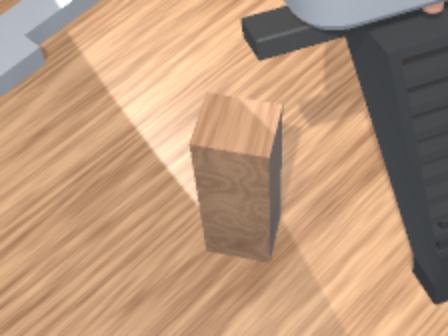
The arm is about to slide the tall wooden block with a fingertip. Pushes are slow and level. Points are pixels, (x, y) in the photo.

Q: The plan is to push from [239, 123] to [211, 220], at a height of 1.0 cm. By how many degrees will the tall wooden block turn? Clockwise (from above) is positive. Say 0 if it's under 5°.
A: -53
